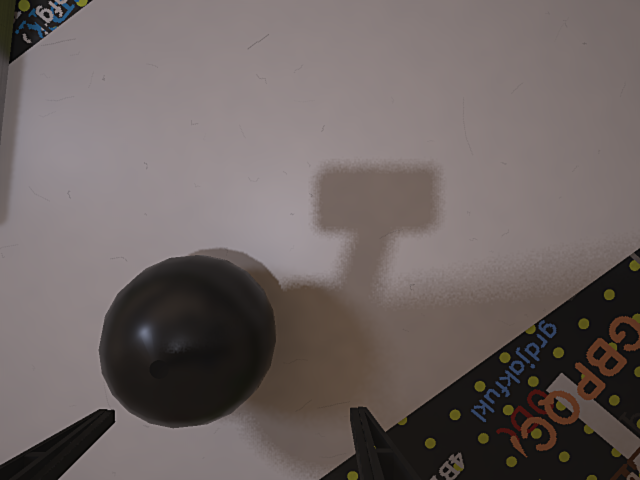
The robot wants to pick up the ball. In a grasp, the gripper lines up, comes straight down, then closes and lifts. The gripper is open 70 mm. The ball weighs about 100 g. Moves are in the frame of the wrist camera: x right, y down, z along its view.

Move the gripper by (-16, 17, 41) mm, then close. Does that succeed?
No

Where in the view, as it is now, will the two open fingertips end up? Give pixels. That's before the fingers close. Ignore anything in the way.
(131, 408) and (301, 407)

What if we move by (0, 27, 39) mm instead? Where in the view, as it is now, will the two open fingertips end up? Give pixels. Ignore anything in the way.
(170, 434) and (341, 433)

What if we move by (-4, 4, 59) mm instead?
(178, 362) and (330, 361)
